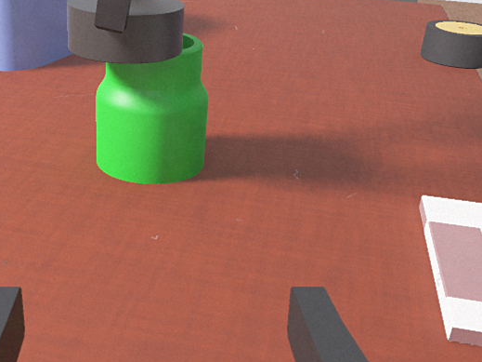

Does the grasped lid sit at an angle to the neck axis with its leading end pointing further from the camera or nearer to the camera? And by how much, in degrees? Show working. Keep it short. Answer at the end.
Leading end at (125, 48)
10 mm back along its center line: (125, 21)
If it were straight, that would be at (125, 21)
The difference has a component of 0.1 px further from the camera
At about 0.63 px/mm, that's 0.1 / 0.63 = 0.2 mm
Its tail end leans asin(0.2 / 10) = 1° that way, so its leading end points nearer to the camera
Answer: Nearer, 1 degree
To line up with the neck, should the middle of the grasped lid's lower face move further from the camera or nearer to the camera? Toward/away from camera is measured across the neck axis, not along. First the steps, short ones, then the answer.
Leading end at (125, 48), neck at (154, 40)
Gap along the axis ≈ 0.5 mm
Pushed straight on, it lands at (125, 49)
Its miss has a component of 10.2 px nearer to the camera
Scale that way ≈ 0.68 px/mm
Offset = 10.2 / 0.68 = 15.0 mm
Answer: Further
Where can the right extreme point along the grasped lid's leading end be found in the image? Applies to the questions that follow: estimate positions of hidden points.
(182, 50)
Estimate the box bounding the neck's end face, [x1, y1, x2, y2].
[107, 29, 200, 53]
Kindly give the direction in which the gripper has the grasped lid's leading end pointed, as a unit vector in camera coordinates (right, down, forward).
[-0.03, 0.89, 0.46]
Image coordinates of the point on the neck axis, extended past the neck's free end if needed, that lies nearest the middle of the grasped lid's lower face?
(154, 39)
